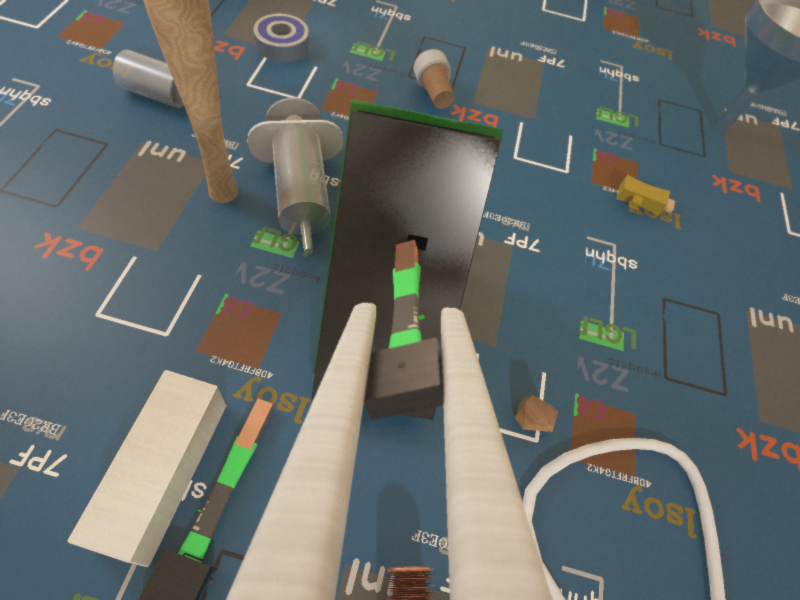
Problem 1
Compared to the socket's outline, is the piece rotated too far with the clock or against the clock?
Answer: against
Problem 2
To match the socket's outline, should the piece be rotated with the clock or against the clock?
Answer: with
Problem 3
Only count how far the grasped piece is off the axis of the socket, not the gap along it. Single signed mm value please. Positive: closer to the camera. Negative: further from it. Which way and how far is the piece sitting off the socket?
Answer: -1.0
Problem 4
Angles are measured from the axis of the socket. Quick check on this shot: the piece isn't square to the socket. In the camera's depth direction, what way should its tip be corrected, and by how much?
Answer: Away from the camera, 10.1°
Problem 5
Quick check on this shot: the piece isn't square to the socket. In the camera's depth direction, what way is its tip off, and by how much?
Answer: Toward the camera, 10.1°
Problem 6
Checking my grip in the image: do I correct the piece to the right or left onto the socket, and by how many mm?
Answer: Right, 3.2 mm
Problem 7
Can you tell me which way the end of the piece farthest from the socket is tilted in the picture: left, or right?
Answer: Right
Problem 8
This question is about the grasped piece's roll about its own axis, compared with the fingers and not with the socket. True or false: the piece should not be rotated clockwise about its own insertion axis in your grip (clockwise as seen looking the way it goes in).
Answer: False
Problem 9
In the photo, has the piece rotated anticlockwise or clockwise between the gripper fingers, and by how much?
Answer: It has rotated 18.9° anticlockwise between the fingers.
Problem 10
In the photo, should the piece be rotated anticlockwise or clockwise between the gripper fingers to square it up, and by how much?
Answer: It should be rotated 18.9° clockwise between the fingers.
